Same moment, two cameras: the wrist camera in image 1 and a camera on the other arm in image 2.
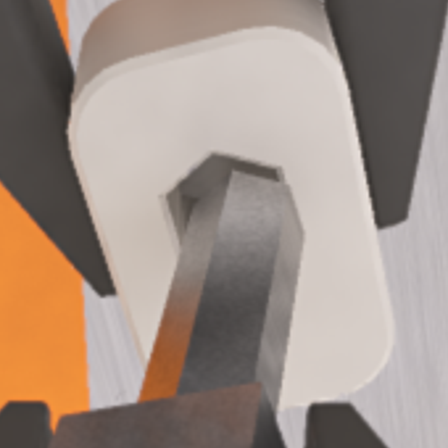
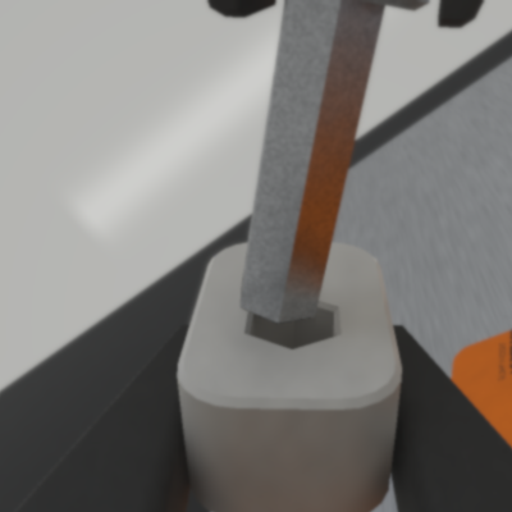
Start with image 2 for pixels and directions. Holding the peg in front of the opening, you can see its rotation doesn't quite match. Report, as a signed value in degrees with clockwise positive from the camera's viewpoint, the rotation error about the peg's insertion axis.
-3.9 degrees
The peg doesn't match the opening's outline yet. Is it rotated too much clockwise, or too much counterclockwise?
It's rotated too much counterclockwise.
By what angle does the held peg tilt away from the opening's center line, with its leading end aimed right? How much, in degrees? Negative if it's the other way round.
-9.9
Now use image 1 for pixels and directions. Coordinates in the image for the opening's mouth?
(228, 213)
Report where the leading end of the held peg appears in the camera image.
(249, 216)
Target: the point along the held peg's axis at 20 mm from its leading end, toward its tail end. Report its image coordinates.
(225, 330)
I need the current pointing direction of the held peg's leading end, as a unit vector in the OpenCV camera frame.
[0.17, -0.61, 0.77]
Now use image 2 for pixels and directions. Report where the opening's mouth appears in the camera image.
(293, 319)
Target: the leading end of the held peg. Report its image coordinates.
(276, 304)
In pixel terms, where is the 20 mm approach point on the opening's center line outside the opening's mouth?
(293, 182)
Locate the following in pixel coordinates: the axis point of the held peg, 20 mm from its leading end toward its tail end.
(302, 164)
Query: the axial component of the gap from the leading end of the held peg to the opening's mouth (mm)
2.7
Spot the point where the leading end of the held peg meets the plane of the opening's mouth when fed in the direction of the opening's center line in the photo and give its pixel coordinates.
(276, 321)
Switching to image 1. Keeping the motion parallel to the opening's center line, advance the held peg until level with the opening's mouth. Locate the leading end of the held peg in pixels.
(248, 204)
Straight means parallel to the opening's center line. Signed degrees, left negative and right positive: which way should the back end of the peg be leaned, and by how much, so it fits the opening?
+9.7°
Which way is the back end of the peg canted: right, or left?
It's canted left.
